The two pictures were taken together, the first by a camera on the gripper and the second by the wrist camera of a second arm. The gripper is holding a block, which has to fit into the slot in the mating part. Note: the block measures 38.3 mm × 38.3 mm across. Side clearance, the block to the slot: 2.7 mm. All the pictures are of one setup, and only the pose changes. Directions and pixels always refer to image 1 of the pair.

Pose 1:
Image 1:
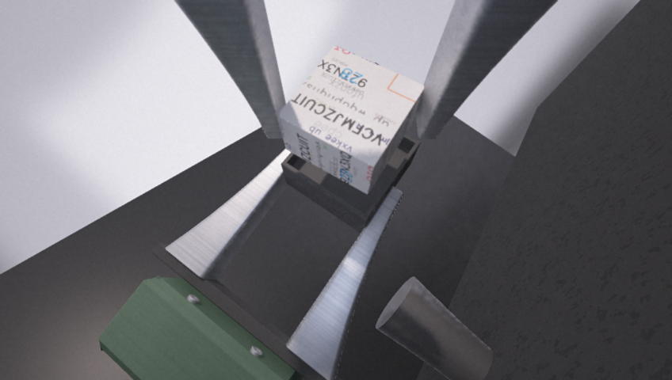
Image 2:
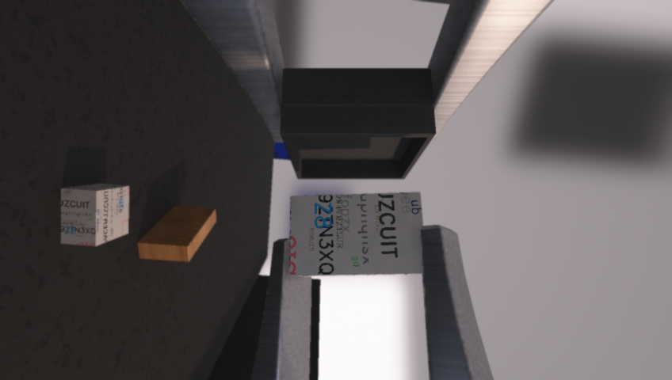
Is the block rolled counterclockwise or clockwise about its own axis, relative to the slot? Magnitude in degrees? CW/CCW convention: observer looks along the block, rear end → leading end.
counterclockwise, 4°
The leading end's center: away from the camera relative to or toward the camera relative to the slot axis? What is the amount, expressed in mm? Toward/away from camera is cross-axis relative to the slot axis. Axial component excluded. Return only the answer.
toward, 2.5 mm
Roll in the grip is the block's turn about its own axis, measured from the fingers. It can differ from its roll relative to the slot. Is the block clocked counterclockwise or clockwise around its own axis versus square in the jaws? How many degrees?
clockwise, 31°
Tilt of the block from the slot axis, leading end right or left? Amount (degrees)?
right, 1°

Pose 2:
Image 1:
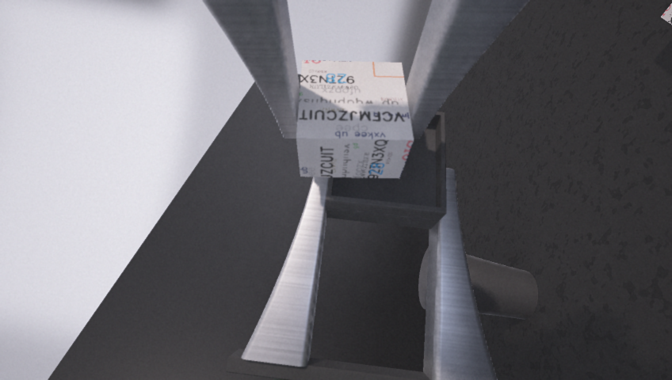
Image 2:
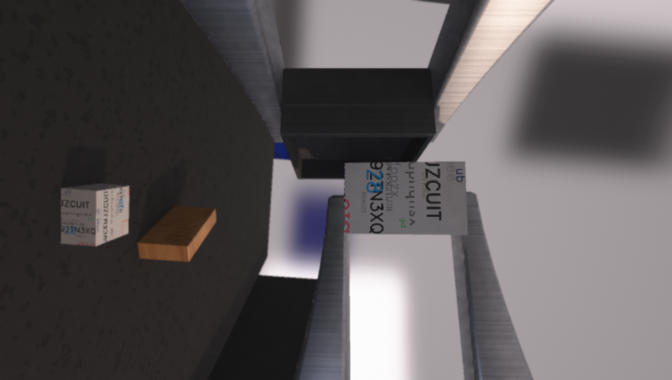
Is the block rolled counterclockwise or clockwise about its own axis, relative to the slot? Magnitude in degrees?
counterclockwise, 6°
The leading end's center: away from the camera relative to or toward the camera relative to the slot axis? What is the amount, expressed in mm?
away, 1.2 mm
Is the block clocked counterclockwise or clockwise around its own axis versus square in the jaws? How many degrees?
0°

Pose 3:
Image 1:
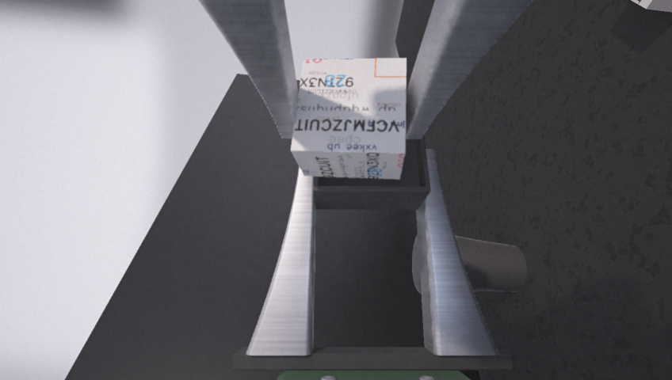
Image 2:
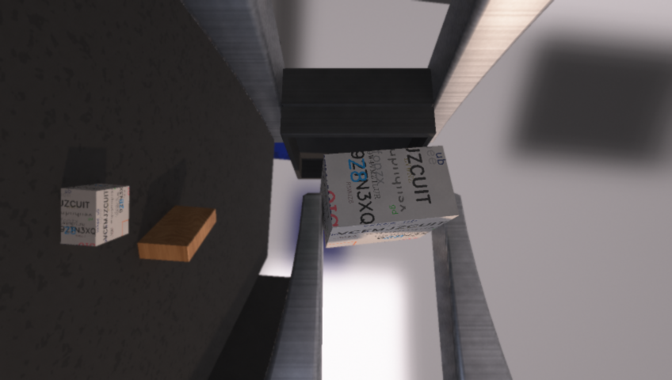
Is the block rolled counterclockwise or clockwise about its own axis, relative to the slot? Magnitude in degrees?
clockwise, 5°
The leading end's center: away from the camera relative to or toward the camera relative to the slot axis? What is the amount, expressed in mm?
toward, 1.6 mm
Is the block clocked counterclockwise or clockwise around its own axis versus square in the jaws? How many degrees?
clockwise, 5°
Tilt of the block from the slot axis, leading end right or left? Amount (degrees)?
right, 6°

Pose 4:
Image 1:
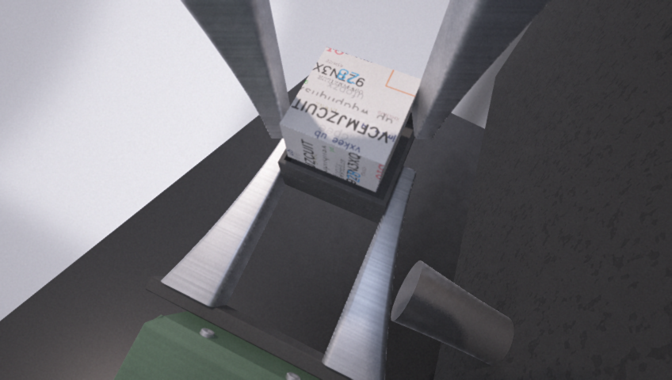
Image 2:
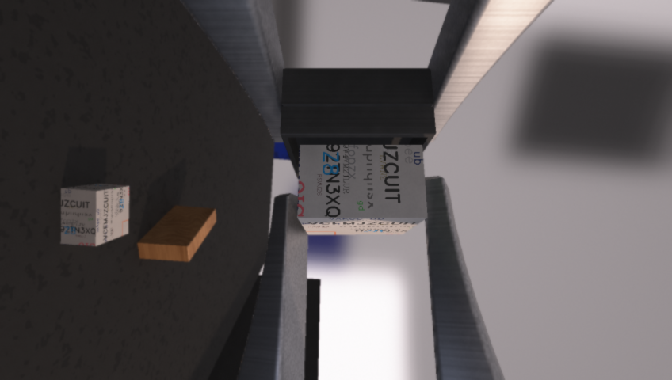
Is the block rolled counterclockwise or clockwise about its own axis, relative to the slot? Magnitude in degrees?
0°
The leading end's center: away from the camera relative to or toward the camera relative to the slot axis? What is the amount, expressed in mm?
toward, 1.1 mm
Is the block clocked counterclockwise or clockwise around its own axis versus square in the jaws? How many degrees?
clockwise, 24°
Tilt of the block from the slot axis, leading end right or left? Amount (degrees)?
0°
